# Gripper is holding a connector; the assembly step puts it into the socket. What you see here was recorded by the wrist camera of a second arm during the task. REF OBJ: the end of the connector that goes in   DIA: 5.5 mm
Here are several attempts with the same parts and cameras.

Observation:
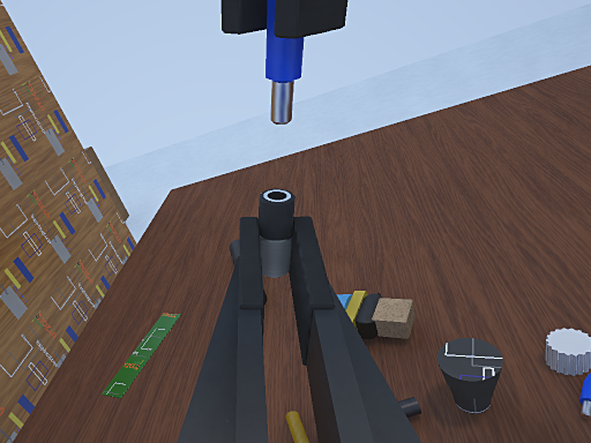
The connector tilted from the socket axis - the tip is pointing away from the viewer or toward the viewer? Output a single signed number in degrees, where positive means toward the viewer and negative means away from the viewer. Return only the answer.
0
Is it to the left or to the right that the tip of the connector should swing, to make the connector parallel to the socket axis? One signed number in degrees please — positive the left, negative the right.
0
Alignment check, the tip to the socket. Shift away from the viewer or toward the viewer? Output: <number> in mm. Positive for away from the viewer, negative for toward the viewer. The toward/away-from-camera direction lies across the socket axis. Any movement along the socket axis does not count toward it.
0
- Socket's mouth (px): (277, 195)
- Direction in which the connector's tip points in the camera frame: [0.03, 0.80, 0.59]

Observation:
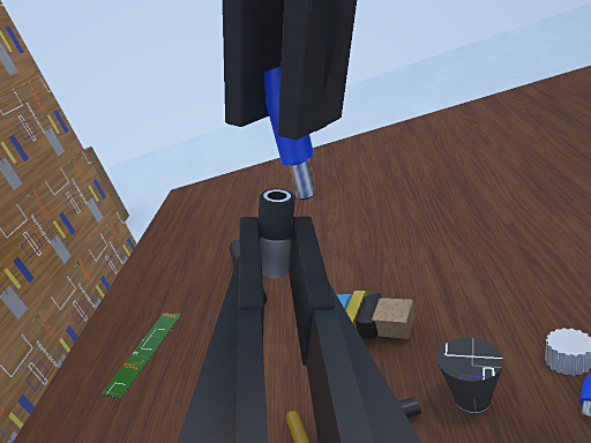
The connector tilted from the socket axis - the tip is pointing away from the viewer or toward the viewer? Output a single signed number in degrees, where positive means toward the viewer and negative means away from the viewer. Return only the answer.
7
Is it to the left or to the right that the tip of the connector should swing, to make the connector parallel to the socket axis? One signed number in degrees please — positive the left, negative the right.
18
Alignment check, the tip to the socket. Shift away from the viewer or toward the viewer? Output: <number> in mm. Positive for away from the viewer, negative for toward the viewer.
4
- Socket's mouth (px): (277, 195)
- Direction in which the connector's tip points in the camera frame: [0.31, 0.85, 0.42]

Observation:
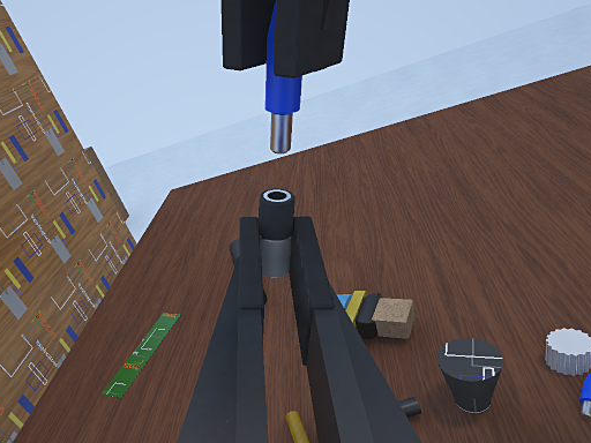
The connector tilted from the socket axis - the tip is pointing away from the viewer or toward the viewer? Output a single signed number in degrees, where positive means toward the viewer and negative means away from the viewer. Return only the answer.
0
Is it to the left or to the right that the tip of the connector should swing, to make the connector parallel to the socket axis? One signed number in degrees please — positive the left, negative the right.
0
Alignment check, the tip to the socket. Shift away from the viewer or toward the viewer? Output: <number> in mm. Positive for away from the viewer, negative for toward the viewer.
2
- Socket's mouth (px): (277, 195)
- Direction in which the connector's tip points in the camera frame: [0.02, 0.80, 0.59]

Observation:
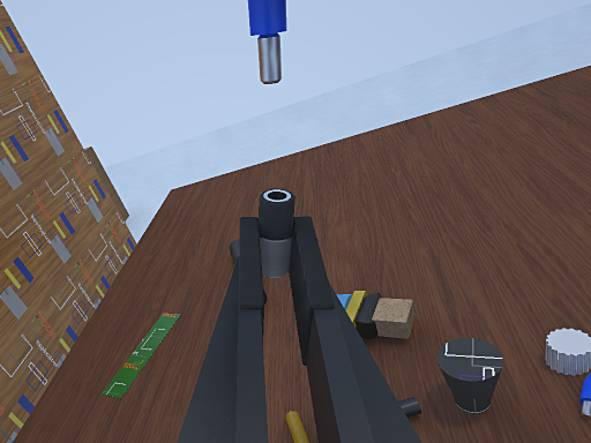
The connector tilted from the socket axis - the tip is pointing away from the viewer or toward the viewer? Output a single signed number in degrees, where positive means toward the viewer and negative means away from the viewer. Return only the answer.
4
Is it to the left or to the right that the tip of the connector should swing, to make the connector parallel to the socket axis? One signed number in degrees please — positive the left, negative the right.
6
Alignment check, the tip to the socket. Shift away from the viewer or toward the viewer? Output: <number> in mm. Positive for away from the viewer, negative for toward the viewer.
-2
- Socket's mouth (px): (277, 195)
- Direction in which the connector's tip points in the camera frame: [0.11, 0.84, 0.52]
